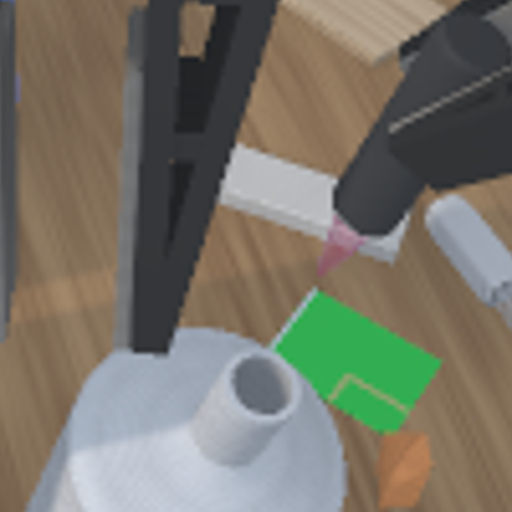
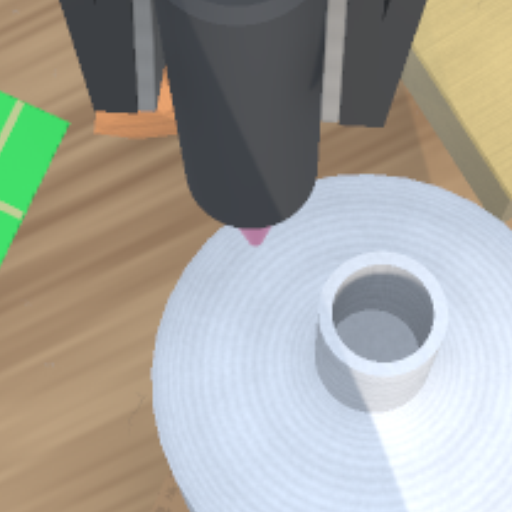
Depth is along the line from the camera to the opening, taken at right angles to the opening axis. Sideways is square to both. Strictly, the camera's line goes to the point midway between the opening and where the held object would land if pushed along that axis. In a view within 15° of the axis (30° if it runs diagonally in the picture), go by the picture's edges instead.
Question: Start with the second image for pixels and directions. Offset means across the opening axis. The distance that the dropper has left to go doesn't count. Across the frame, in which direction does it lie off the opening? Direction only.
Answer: left
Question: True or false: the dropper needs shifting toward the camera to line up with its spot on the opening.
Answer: True
